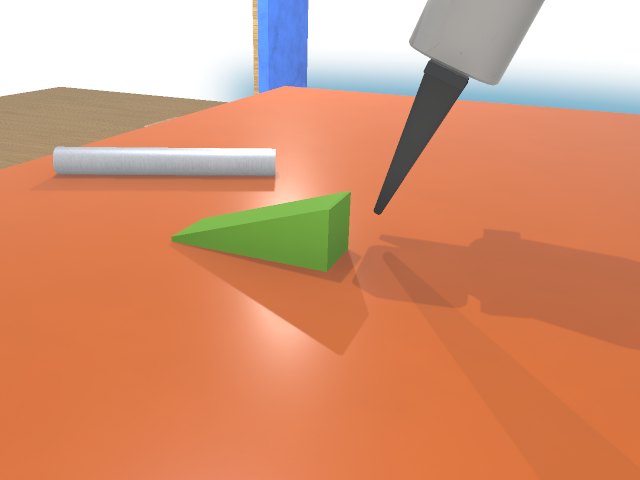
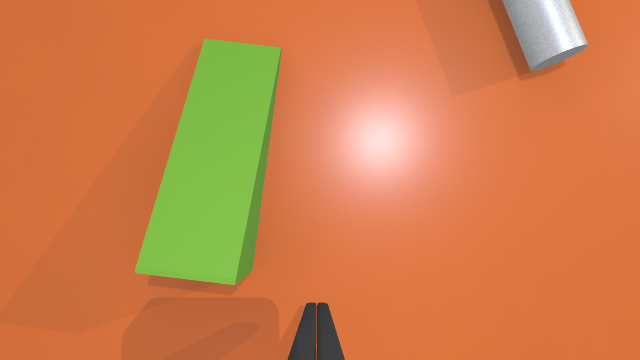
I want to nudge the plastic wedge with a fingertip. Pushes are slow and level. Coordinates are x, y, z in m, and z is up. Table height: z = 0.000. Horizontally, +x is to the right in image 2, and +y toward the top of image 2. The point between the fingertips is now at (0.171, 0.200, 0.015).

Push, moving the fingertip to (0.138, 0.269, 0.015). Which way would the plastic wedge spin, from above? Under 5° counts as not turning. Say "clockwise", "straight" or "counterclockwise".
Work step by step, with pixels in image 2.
The push goes from (316, 306) to (234, 132).
In image 2, it goes mostly up.
The center of mass is at (217, 181).
The push's line passes right of the center of mass.
Pushing up, right of the center of mass, turns it counterclockwise.
Answer: counterclockwise

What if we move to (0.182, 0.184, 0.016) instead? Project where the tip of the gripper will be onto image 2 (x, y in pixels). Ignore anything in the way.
(344, 350)

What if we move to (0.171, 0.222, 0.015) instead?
(317, 250)

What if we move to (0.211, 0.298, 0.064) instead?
(453, 0)

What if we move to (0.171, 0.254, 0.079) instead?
(316, 138)

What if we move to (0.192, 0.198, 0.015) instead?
(370, 311)
